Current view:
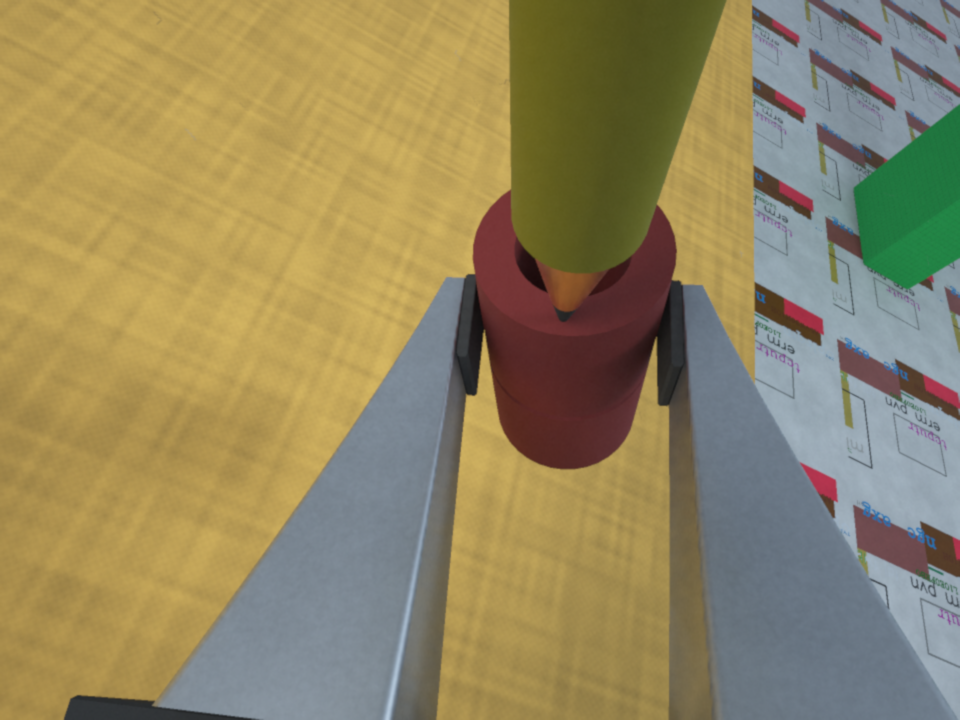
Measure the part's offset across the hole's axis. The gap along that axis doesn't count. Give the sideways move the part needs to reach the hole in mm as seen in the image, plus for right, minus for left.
+1.0 mm

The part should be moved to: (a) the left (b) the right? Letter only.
b

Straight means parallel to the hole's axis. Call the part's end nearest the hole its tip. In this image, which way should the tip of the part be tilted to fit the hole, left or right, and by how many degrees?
Right, 3 degrees

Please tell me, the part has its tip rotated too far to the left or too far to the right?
Too far to the left.

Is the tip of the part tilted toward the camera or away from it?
away

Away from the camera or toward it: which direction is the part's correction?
Away from the camera.

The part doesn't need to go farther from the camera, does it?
Yes, it does.

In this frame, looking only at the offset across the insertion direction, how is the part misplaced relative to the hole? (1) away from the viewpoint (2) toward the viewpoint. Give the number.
2
